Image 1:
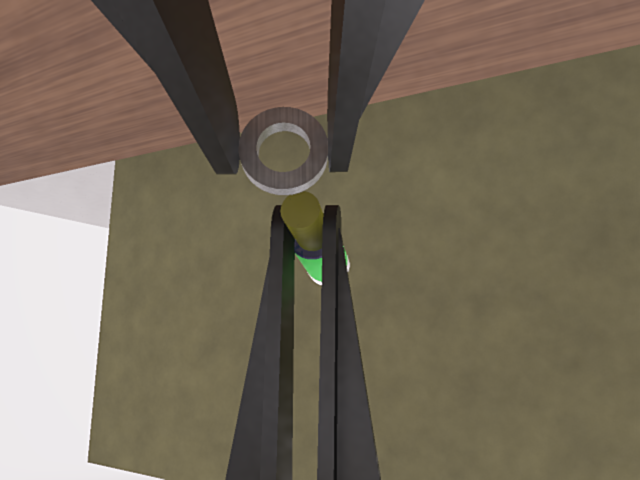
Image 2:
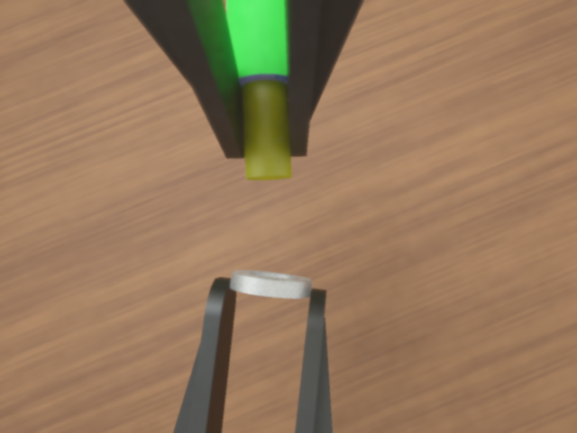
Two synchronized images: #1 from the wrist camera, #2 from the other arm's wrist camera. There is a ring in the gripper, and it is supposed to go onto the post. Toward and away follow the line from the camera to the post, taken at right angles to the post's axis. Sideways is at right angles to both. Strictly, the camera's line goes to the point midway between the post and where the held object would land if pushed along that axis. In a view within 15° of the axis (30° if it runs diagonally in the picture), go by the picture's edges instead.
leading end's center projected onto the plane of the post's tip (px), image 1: (303, 195)
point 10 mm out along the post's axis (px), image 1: (294, 197)

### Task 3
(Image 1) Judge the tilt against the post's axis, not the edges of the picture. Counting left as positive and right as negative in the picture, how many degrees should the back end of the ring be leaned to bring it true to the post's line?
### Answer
7°

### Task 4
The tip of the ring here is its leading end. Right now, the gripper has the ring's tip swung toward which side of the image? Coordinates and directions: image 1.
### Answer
Left
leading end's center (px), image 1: (284, 154)
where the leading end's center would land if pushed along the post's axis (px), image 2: (267, 179)

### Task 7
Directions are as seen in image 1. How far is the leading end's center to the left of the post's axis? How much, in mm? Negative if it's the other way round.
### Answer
-2.8

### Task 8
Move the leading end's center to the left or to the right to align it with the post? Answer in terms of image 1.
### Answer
left
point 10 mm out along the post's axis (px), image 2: (270, 213)
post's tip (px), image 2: (268, 178)

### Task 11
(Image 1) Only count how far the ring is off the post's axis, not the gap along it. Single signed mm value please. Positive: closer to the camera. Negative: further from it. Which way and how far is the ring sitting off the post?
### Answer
-4.1

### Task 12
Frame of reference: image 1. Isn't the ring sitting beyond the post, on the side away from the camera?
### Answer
Yes
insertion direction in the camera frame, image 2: [-0.05, -1.00, 0.00]

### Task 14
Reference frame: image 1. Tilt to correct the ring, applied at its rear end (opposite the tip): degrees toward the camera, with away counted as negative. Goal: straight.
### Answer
-7°
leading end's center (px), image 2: (272, 275)
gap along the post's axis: 28.3 mm
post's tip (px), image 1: (300, 209)

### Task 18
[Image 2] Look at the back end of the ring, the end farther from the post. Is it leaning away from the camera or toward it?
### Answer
Toward it

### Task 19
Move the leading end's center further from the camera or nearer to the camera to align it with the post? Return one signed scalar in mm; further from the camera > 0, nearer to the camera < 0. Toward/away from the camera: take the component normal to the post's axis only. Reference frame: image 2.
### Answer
-5.0

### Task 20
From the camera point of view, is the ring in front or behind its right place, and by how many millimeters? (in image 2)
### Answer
Behind, 5.0 mm
